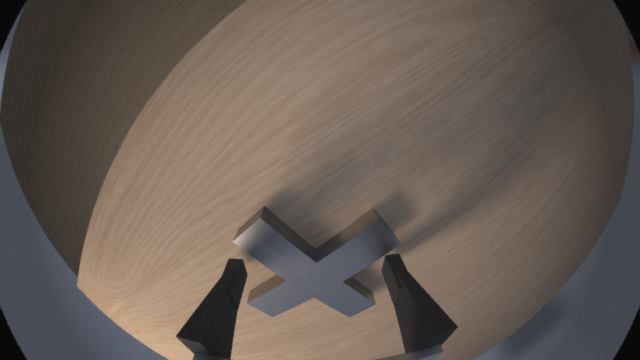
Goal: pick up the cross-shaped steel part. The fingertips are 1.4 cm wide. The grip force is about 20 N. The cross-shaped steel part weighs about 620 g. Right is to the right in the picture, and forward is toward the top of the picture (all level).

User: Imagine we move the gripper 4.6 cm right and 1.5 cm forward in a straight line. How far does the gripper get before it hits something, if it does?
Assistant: About 1.3 cm
